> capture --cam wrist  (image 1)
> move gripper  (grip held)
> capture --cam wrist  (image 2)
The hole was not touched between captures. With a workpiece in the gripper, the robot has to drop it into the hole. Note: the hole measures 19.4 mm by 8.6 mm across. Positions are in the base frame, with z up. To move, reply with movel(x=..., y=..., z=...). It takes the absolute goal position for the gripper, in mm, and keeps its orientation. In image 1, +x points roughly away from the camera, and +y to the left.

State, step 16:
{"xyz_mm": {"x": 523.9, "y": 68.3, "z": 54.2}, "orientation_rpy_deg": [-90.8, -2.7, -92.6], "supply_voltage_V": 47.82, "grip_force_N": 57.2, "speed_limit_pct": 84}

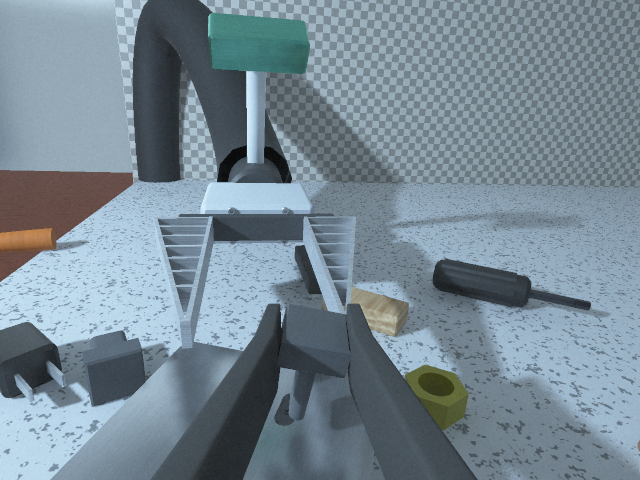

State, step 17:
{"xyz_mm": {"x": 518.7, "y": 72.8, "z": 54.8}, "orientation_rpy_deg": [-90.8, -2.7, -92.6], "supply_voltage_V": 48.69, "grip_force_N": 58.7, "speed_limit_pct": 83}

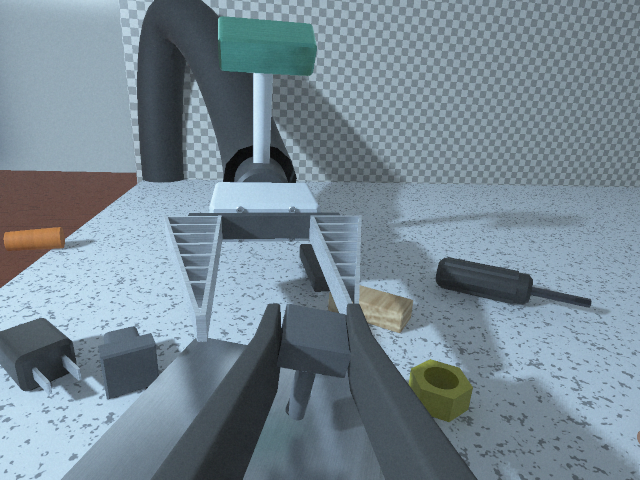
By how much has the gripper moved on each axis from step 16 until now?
{"x": -5.2, "y": 4.5, "z": 0.6}
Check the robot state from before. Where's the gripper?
{"x": 518.7, "y": 72.8, "z": 54.8}
